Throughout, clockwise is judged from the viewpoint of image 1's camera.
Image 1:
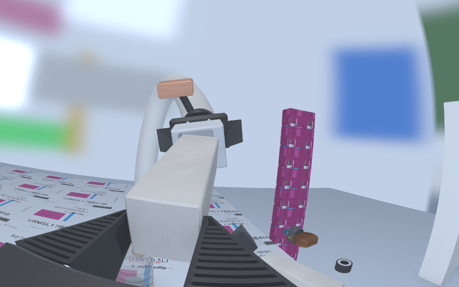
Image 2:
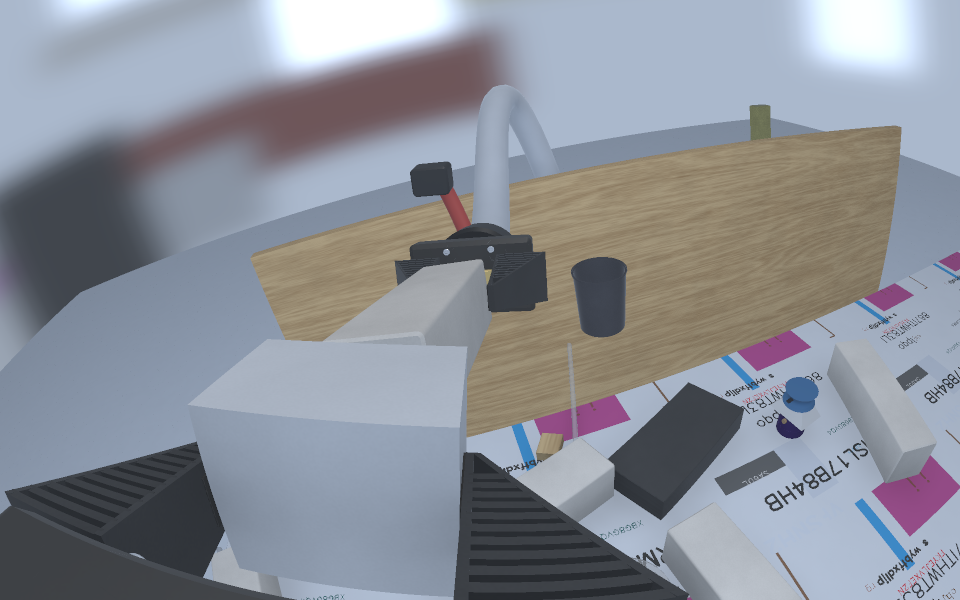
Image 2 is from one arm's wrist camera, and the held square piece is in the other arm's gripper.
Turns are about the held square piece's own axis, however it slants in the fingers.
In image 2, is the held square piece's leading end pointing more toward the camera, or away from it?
toward
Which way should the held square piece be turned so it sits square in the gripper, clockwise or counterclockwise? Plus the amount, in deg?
4 degrees counterclockwise
